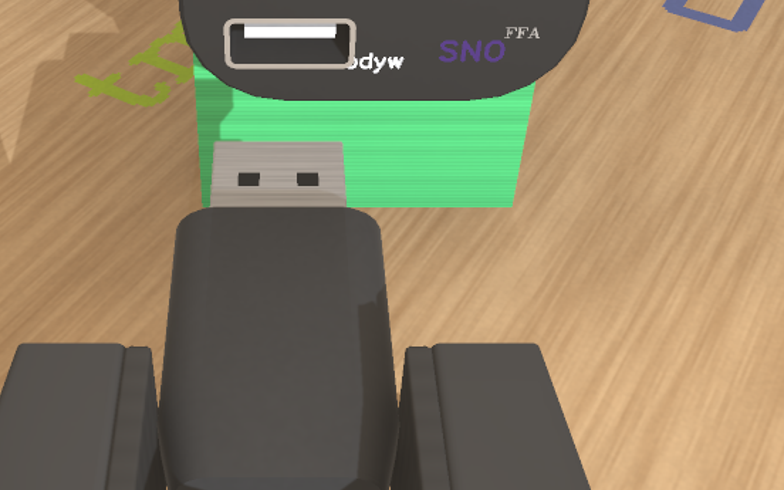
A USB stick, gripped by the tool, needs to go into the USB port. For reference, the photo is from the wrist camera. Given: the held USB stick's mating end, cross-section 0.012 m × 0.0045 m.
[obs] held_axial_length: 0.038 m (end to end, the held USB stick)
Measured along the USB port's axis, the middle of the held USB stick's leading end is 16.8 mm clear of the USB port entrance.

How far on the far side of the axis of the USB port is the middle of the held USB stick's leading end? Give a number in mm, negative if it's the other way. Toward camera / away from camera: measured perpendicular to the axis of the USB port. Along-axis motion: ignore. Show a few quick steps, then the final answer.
Tip at (278, 157), USB port at (289, 43)
Gap along the axis ≈ 16.8 mm
Pushed straight in, it lands at (278, 56)
Its miss has a component of 12.6 px to the far side
Scale that way ≈ 7.94 px/mm
Offset = 12.6 / 7.94 = 1.6 mm
Answer: 1.6
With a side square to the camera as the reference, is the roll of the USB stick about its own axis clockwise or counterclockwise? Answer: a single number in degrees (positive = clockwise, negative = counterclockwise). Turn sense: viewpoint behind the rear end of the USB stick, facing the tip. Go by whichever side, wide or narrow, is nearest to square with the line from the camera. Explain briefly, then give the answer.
Across its tip, its midline runs from (214, 157) to (341, 157)
Square to the camera, that would run from (214, 157) to (341, 157)
So it's rolled about 0°
Answer: 0
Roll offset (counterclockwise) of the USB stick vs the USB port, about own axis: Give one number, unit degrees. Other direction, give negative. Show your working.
Across its tip, its midline runs from (214, 157) to (341, 157)
Matched to the USB port, that would run from (214, 157) to (341, 157)
So it's rolled about 0°
Answer: 0
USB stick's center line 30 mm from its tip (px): (278, 416)
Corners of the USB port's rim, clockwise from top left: (229, 23), (350, 23), (348, 63), (230, 63)
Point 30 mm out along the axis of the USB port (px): (292, 241)
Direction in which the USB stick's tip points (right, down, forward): [0.00, -0.67, 0.74]
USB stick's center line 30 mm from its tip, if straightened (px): (278, 413)
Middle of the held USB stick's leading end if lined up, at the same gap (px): (291, 144)
